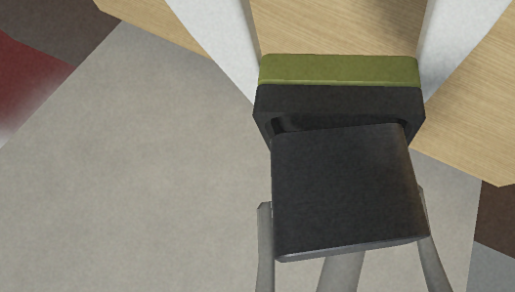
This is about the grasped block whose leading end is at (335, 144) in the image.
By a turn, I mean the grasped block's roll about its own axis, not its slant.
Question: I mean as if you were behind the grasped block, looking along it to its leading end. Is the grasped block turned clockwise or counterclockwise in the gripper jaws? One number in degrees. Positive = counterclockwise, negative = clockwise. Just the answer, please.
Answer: 0
